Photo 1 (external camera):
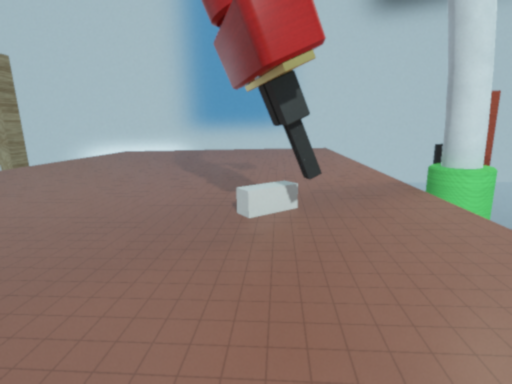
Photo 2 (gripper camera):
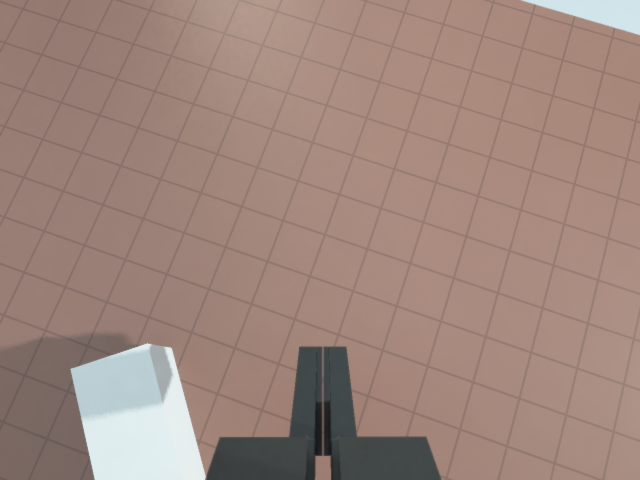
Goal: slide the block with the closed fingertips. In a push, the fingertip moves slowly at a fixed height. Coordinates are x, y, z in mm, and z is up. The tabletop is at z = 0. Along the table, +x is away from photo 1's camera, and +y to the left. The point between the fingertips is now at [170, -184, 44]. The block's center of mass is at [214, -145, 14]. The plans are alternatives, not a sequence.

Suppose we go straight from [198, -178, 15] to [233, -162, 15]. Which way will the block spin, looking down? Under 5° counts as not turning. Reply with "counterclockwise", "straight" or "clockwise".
counterclockwise

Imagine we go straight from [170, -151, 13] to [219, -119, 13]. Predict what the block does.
It slides, and turns clockwise by about 55° (seen from above).

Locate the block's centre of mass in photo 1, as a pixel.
[267, 198]
